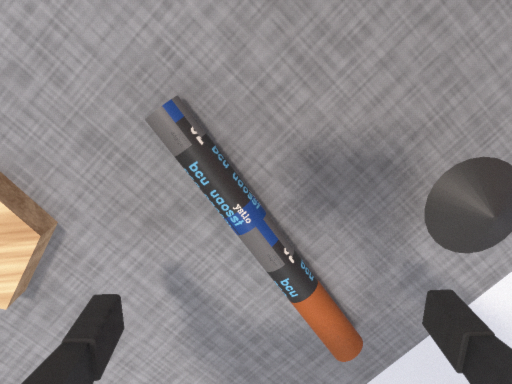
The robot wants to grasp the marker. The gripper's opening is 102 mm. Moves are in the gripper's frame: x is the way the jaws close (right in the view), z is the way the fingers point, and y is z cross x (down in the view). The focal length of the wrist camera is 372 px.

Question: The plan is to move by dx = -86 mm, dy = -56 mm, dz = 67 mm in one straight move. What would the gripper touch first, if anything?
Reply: The pentagonal block

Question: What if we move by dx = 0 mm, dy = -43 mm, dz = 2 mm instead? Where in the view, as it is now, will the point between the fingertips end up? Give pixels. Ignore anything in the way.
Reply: [277, 185]

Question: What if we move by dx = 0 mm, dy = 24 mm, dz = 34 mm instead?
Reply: [268, 309]
